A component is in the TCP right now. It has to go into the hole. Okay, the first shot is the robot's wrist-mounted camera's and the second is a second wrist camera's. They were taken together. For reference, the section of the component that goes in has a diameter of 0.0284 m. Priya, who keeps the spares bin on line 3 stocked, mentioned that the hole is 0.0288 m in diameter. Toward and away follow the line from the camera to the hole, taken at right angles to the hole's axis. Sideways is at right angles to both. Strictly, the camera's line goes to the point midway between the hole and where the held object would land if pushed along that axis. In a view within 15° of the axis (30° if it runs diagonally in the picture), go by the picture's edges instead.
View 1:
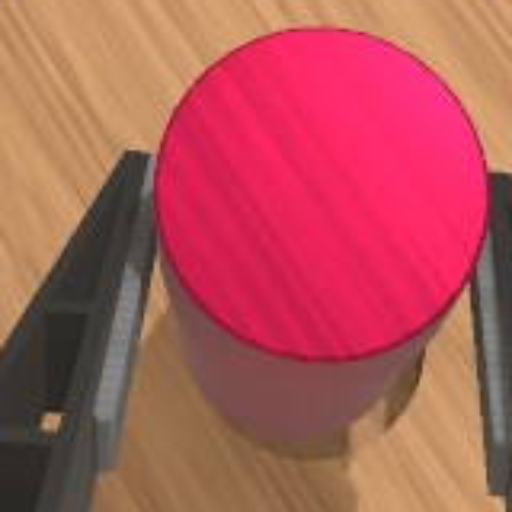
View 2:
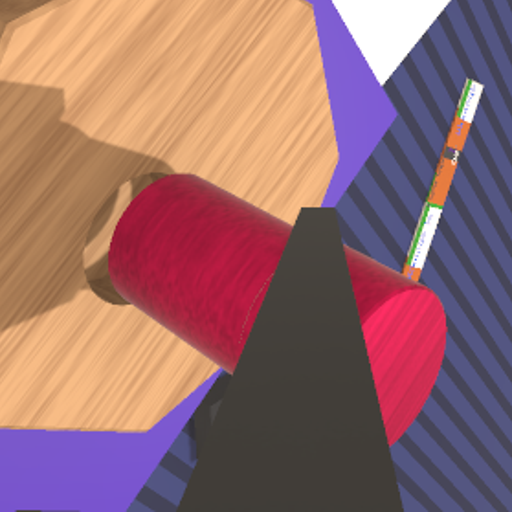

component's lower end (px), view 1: (293,314)
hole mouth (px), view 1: (310,337)
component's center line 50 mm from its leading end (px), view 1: (316,211)
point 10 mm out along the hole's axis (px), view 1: (312,319)
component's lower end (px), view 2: (166,239)
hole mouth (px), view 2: (141,239)
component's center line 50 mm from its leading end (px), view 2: (347,350)
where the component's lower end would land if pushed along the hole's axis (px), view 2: (145,227)
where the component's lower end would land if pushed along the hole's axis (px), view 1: (292,328)
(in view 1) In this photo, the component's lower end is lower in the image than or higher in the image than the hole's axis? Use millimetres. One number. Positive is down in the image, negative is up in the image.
-1.1
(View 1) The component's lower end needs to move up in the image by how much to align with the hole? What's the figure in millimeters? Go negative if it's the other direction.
-1.1
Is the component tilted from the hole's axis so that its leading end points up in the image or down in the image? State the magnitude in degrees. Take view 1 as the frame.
up, 2°
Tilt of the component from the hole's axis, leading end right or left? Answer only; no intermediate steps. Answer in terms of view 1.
left
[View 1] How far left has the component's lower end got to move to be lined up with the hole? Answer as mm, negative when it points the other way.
-2.2
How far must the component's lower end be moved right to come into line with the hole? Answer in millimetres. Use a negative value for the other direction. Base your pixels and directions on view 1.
2.2
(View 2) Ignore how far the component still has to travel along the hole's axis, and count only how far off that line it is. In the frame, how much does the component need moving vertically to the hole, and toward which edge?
2.3 mm, toward the bottom edge
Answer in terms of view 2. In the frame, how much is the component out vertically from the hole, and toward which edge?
2.3 mm, toward the top edge
